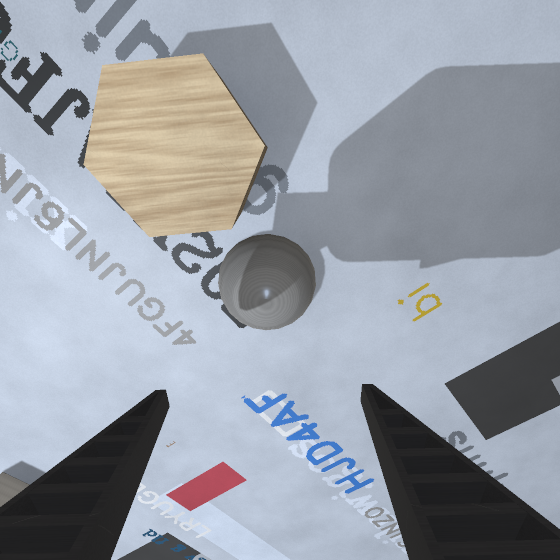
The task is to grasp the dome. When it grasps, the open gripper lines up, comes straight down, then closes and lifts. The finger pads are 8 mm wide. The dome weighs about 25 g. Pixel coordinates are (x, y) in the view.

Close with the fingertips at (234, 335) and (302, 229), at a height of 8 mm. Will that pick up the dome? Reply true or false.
true
